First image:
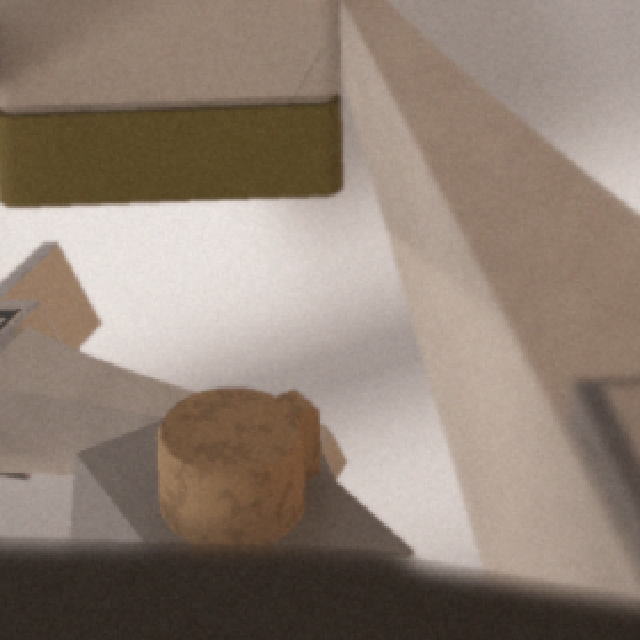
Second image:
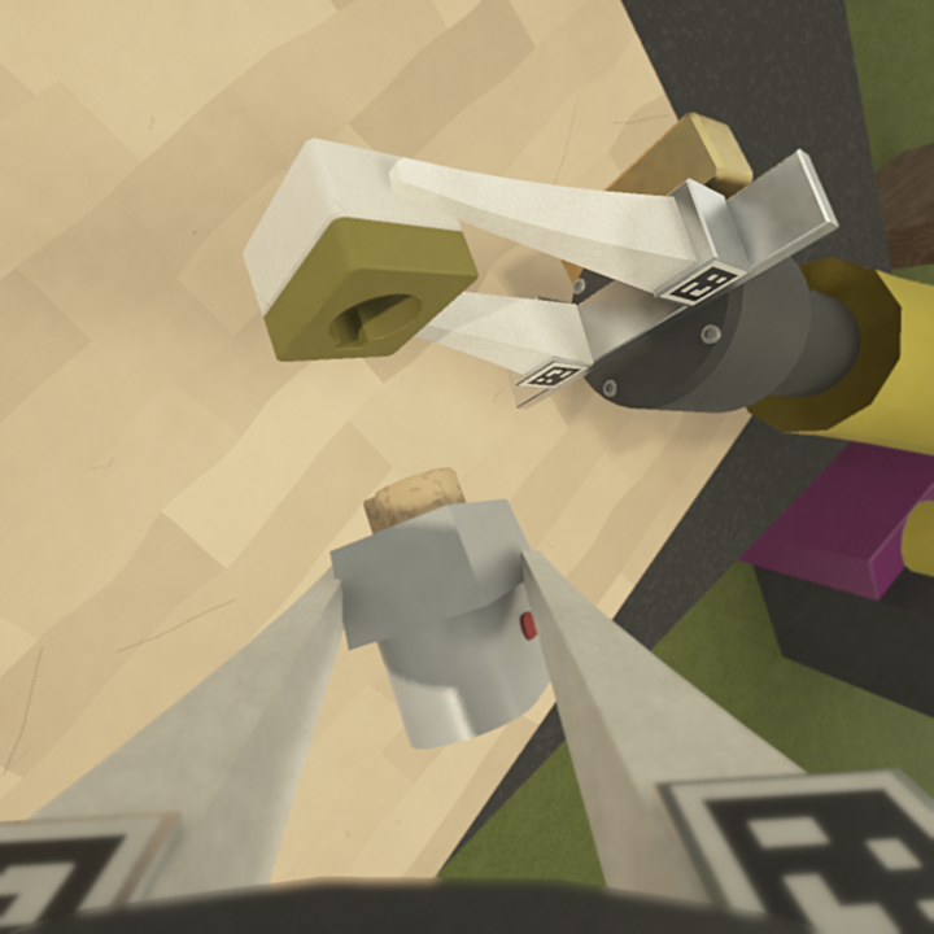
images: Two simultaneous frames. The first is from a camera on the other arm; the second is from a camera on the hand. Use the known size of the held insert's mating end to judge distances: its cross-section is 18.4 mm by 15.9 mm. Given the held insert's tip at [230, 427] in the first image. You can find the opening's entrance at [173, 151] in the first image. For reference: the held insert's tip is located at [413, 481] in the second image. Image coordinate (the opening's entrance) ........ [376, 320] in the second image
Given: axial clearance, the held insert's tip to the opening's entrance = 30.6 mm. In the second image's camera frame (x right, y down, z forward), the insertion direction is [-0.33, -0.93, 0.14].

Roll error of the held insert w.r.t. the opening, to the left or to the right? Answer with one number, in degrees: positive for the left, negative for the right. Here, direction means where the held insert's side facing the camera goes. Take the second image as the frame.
-30
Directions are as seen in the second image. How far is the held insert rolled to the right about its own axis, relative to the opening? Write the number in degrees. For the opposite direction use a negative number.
+30
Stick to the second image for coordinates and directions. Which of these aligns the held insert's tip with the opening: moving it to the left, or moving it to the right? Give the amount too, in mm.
Right, 3.3 mm
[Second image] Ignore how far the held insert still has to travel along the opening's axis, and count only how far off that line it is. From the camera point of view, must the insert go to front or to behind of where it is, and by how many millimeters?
To front, 3.9 mm
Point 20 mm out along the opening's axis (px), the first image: [179, 334]
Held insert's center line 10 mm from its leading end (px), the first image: [233, 516]
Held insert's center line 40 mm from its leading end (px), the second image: [486, 693]
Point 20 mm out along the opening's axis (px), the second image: [410, 418]
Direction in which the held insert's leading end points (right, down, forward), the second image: [-0.33, -0.93, 0.14]
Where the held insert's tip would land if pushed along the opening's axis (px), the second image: [362, 333]
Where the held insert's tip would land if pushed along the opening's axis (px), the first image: [220, 149]
